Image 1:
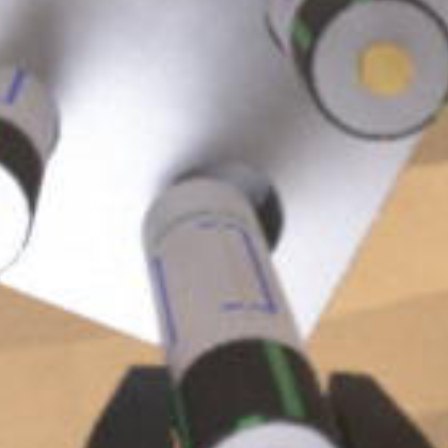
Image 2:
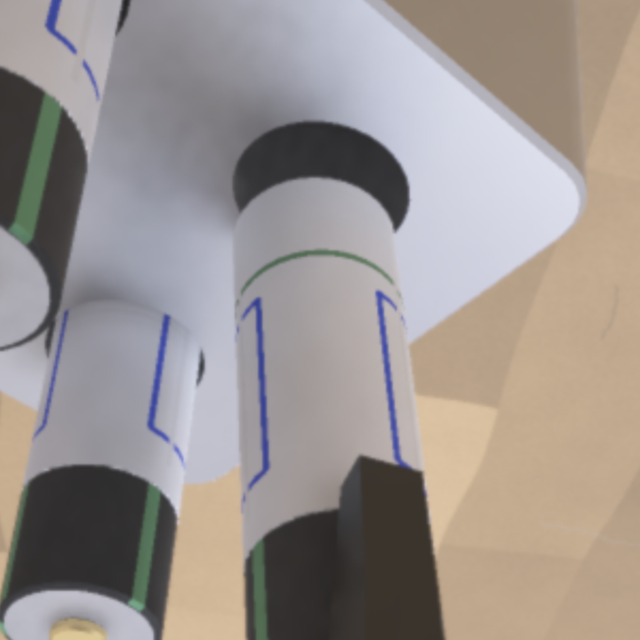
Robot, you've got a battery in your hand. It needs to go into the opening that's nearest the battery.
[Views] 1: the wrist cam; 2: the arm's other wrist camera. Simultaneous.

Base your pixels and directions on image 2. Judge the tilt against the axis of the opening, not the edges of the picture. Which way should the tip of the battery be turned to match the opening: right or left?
Right
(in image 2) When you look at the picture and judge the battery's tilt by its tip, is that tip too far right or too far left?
The tip is too far left.
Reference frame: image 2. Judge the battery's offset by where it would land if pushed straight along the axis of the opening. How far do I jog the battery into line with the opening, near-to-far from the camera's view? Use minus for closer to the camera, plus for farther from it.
-3 mm
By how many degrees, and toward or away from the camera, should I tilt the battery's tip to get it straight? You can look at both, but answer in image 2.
4 degrees, toward the camera.
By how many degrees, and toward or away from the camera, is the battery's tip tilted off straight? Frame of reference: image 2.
4 degrees, away from the camera.
